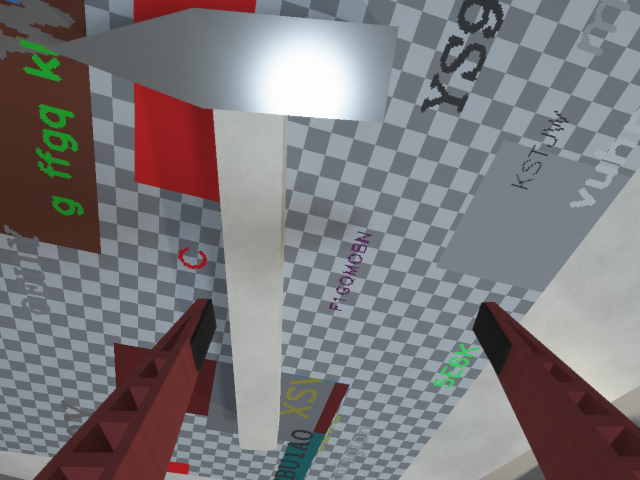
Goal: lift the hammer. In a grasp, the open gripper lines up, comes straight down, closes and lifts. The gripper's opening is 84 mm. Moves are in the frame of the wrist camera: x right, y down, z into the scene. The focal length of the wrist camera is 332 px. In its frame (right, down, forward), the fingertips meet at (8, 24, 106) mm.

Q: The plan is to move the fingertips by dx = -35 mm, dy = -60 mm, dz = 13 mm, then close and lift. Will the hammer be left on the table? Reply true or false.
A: false

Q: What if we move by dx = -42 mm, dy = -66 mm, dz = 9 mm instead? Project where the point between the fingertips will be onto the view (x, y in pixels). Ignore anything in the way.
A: (224, 119)

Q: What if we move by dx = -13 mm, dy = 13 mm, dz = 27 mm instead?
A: (308, 332)
